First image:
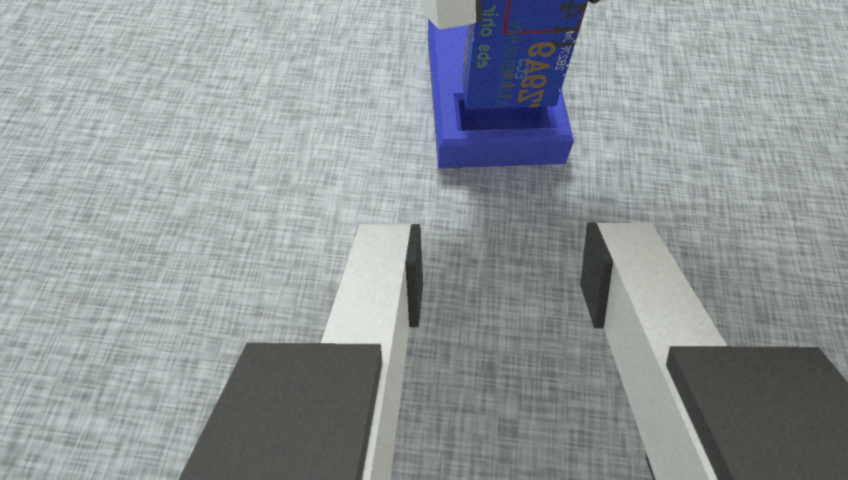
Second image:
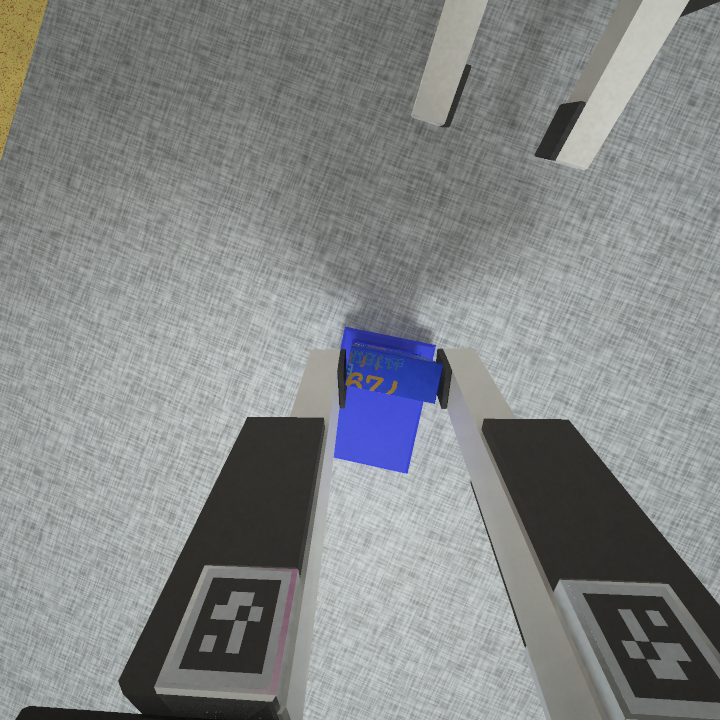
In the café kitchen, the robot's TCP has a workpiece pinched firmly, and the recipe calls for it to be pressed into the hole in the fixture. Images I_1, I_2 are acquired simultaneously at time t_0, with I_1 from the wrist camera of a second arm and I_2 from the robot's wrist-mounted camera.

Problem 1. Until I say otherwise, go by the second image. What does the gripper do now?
Shift the workpiece 1 mm toward the bottom of the picture. Then guide it straight in.

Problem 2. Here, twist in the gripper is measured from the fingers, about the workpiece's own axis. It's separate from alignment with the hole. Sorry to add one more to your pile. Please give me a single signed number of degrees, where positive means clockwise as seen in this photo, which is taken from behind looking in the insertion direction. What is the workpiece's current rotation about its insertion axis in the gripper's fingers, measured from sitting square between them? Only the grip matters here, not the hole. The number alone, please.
12

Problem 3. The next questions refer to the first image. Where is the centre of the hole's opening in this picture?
[504, 110]

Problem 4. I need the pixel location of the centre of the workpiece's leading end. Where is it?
[508, 93]

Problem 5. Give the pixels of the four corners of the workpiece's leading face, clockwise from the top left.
[462, 80], [549, 77], [556, 106], [465, 109]

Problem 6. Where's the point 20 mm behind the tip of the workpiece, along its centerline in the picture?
[515, 55]

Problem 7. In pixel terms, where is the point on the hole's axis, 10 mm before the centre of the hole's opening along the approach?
[508, 93]

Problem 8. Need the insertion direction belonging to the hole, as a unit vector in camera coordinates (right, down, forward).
[-0.01, 0.50, 0.87]

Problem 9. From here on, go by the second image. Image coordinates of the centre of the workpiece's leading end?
[384, 362]

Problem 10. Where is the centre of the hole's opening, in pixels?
[383, 362]

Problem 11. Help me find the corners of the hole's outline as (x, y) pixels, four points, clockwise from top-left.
[355, 341], [417, 354], [411, 382], [349, 369]

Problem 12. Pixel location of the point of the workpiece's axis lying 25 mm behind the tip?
[387, 366]

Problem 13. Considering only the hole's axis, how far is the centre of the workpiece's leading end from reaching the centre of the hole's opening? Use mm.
11 mm

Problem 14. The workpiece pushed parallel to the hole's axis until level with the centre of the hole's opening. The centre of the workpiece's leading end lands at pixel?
[383, 361]

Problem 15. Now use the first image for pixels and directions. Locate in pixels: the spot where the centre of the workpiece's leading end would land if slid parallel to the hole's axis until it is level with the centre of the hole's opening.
[504, 111]
